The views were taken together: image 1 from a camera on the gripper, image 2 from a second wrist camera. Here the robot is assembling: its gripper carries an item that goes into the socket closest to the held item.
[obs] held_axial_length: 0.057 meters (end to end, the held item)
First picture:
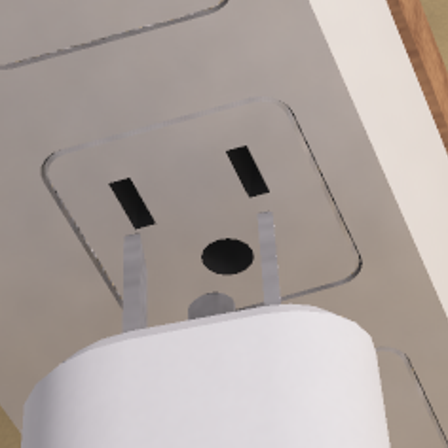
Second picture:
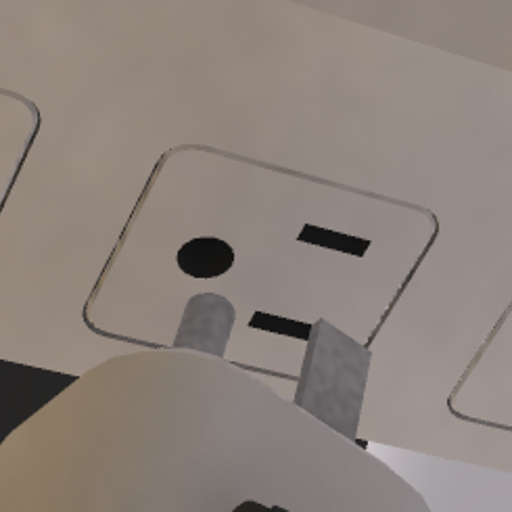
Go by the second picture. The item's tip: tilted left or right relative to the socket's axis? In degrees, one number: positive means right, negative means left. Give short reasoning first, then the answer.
Tip at (259, 338)
10 mm back along its center line: (234, 429)
If it were straight, that would be at (256, 428)
The difference has a component of 21.9 px left
At about 11.3 px/mm, that's 21.9 / 11.3 = 1.9 mm
Its back end leans asin(1.9 / 10) = 11° that way, so its tip points right
=> 11
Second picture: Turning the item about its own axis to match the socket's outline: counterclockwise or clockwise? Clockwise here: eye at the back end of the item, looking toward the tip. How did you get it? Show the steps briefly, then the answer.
Across its tip, its midline runs from (192, 293) to (324, 382)
Matched to the socket, that would run from (181, 307) to (337, 369)
So it's rolled about 16° clockwise
=> Counterclockwise
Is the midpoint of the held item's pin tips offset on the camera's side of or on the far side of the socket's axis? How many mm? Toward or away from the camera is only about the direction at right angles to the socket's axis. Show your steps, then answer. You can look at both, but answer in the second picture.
The second picture: tip at (259, 338), socket at (261, 272)
The first picture: tip at (206, 270), socket at (208, 220)
Let g be the gap along the axis, d the offset away from the second picture's camera, and s the offset to the right in the second picture
s ≈ 0.1 mm
In the second picture it looks 6.1 mm out along the axis: 0.73 g + 0.69 d = 6.1
In the first picture it looks 4.8 mm out along the axis: 0.72 g - 0.51 d - 0.46 s = 4.8
Solving: g = 7.4 mm, d = 1.0 mm
=> Far side, 1.0 mm
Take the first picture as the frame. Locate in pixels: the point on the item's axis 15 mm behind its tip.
(212, 408)
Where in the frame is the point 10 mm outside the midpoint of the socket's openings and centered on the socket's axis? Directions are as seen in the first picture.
(196, 295)
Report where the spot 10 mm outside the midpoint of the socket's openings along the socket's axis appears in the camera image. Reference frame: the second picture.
(258, 353)
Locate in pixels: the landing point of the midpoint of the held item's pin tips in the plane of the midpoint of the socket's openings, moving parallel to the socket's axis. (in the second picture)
(261, 279)
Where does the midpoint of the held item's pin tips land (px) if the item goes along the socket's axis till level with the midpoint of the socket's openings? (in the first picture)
(214, 215)
